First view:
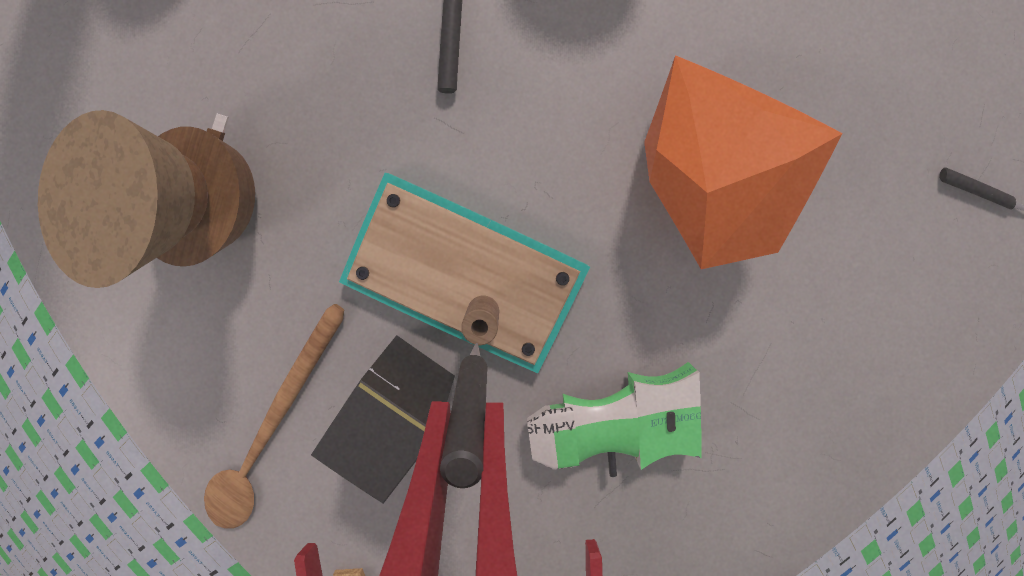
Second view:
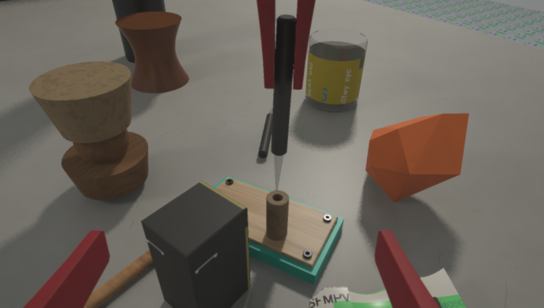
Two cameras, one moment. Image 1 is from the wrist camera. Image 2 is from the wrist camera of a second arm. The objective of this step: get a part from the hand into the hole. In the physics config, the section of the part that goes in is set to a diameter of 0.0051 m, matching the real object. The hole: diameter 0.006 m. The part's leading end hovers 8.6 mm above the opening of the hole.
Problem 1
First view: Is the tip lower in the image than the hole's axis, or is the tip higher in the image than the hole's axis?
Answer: Lower
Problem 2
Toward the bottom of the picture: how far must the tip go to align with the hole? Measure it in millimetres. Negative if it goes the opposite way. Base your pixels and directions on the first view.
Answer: -3.8
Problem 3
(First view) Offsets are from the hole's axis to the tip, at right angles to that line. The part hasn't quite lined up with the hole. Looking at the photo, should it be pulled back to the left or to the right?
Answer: It should be pulled back to the right.
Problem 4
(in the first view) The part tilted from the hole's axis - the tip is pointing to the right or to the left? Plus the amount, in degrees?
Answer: 1.4° left
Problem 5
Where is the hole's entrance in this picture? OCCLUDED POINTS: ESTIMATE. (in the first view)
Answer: [479, 327]
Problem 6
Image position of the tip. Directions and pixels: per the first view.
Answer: [476, 344]
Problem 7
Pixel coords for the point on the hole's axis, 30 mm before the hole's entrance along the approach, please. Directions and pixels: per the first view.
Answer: [474, 350]
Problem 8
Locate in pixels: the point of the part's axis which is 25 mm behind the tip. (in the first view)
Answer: [473, 366]
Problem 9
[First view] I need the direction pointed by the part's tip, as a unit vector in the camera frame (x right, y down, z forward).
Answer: [-0.03, -0.16, 0.99]
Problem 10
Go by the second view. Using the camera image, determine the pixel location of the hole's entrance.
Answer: [277, 197]
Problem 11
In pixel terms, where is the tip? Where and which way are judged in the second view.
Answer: [276, 190]
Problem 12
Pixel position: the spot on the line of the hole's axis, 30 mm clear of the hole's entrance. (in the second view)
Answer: [278, 154]
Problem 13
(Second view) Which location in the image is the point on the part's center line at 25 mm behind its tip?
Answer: [278, 153]
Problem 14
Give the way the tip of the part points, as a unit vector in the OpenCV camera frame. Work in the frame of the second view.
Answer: [-0.03, 0.81, 0.59]
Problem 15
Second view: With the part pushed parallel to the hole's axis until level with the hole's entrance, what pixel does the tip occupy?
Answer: [276, 202]
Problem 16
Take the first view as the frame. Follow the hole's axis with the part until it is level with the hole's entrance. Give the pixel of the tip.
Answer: [477, 338]
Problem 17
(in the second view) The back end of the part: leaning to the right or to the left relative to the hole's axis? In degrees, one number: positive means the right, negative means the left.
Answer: 1.4
